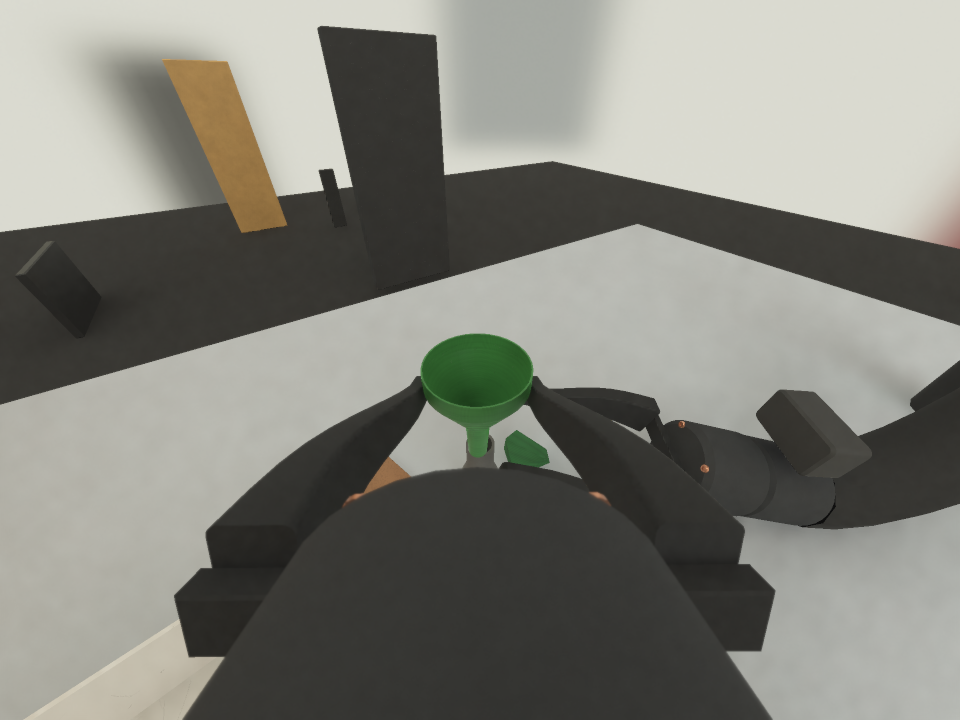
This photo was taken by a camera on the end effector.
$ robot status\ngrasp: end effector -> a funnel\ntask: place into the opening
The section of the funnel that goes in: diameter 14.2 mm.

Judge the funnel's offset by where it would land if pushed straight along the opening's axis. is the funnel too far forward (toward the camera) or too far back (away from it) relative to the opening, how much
too far forward, 13 mm
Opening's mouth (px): (480, 443)
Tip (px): (477, 449)
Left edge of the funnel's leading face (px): (468, 449)
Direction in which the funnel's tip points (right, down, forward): [0.00, 0.76, 0.64]
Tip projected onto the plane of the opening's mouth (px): (477, 460)
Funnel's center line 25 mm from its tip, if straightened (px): (477, 424)
